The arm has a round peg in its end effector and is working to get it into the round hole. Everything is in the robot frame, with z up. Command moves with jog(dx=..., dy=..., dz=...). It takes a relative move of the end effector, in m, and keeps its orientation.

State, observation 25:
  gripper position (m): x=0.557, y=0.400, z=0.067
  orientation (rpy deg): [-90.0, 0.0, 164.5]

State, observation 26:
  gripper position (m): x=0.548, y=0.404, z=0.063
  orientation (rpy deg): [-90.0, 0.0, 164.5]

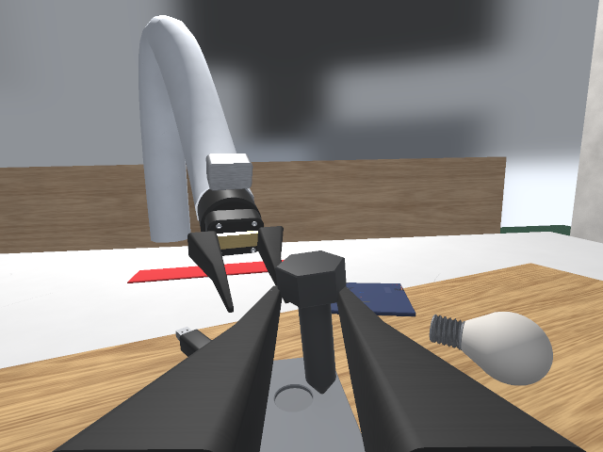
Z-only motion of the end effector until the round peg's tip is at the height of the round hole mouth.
jog(dx=0.000, dy=0.000, dz=0.000)
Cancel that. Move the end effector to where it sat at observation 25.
jog(dx=0.009, dy=-0.004, dz=0.004)
